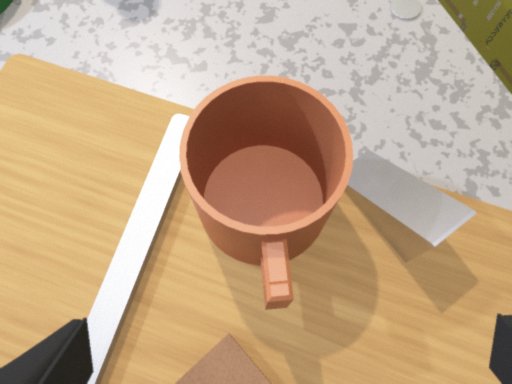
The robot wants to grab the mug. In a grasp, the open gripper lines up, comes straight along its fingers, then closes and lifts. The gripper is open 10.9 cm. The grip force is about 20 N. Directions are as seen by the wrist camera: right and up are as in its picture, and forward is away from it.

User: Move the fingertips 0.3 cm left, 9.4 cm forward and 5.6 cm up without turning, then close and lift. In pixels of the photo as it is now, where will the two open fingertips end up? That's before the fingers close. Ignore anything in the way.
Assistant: (157, 162) and (380, 160)

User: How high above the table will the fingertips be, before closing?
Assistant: 7.1 cm

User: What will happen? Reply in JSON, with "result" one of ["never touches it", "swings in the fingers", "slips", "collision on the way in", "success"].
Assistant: {"result": "success"}
